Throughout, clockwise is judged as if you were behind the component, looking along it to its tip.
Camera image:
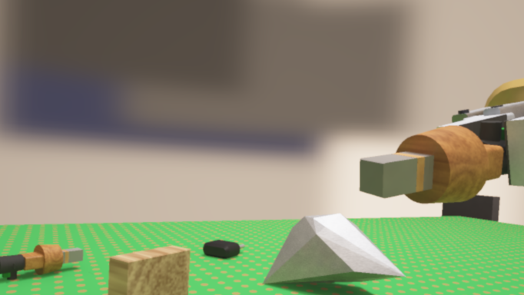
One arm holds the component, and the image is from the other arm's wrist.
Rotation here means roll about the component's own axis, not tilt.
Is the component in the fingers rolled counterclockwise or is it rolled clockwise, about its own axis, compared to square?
counterclockwise
